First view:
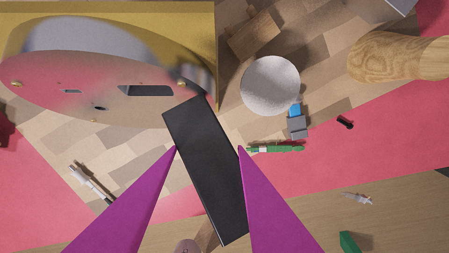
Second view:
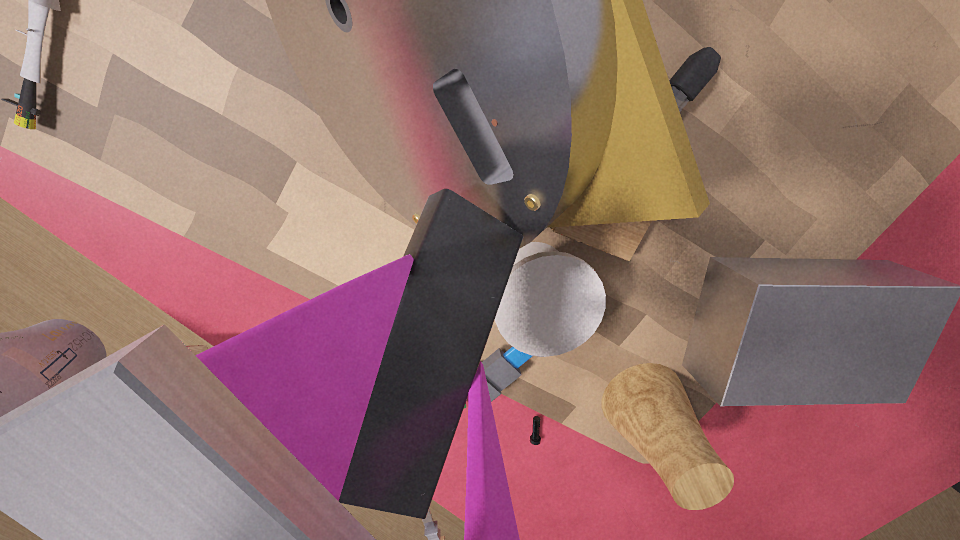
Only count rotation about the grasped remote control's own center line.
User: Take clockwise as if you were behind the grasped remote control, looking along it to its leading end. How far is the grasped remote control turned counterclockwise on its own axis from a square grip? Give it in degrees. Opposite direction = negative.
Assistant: +6.4

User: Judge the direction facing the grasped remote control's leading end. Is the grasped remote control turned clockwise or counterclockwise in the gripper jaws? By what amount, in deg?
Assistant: 6.4 deg clockwise
